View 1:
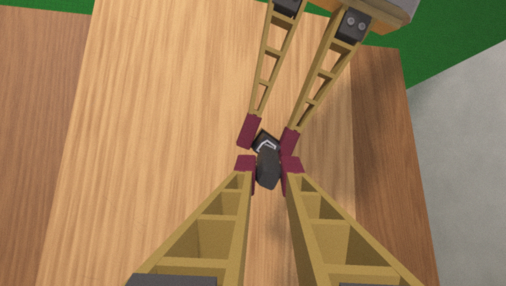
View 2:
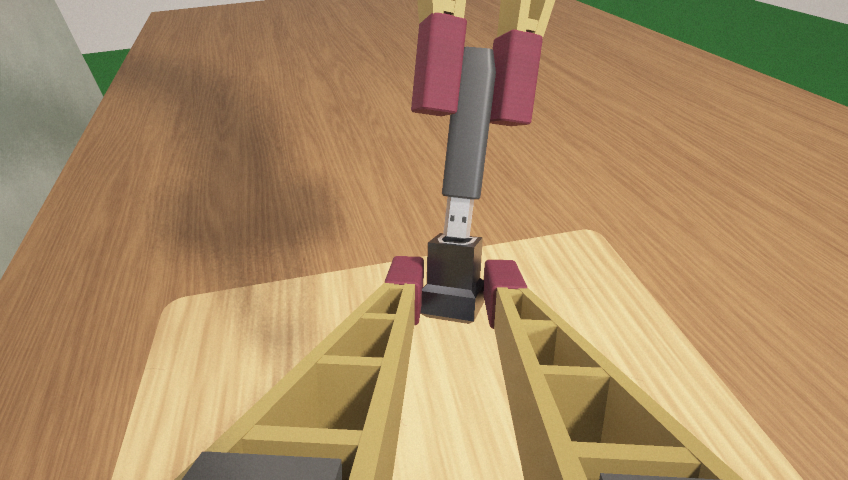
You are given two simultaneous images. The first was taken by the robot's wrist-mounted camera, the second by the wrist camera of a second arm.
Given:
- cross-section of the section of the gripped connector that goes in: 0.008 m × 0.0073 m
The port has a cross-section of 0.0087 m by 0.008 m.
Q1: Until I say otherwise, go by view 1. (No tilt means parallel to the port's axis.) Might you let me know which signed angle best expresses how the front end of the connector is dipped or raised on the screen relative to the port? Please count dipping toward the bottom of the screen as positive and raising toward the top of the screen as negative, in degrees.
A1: -3°
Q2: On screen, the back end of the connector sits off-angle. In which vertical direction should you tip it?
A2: Up
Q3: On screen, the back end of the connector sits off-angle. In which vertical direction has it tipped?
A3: Down
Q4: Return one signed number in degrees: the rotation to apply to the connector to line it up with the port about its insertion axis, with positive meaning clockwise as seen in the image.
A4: 12
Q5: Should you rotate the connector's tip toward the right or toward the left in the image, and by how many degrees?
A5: Toward the left, 6°
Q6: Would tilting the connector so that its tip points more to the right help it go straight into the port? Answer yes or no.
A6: no
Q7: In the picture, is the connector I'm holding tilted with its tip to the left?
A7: No
